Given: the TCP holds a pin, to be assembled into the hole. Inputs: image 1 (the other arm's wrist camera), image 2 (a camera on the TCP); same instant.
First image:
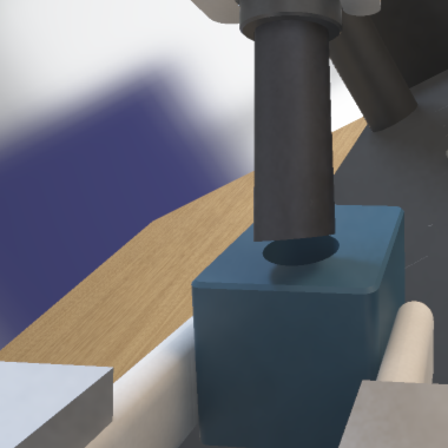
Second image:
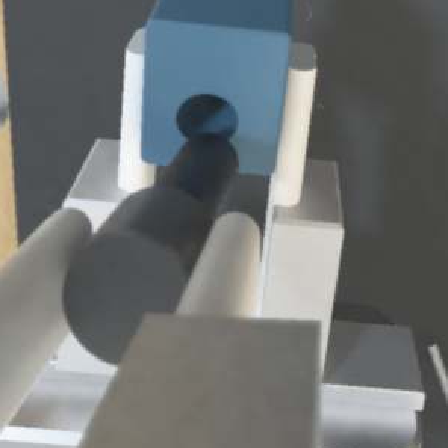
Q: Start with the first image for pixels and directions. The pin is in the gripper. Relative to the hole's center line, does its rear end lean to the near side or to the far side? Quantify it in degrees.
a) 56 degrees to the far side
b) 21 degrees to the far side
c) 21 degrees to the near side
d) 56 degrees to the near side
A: b

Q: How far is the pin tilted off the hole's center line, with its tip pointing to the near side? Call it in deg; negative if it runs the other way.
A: +21

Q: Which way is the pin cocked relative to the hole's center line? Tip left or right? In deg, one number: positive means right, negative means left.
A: -1

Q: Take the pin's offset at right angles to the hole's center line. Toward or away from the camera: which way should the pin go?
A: Away from the camera

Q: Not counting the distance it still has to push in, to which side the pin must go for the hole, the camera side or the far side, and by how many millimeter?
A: To the far side, 7.5 mm.

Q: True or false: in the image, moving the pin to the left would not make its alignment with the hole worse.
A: False
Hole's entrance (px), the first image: (301, 248)
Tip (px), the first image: (295, 237)
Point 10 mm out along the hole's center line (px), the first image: (300, 197)
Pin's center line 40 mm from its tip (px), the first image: (291, 22)
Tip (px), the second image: (208, 163)
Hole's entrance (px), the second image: (207, 120)
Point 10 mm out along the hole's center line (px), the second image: (200, 149)
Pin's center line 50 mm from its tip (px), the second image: (139, 280)
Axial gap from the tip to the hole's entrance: 5.4 mm
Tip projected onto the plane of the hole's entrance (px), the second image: (211, 147)
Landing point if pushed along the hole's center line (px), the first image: (296, 266)

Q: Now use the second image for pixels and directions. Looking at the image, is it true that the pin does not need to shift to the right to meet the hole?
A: Yes

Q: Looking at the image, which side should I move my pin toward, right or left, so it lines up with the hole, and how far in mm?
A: Left, 2.2 mm
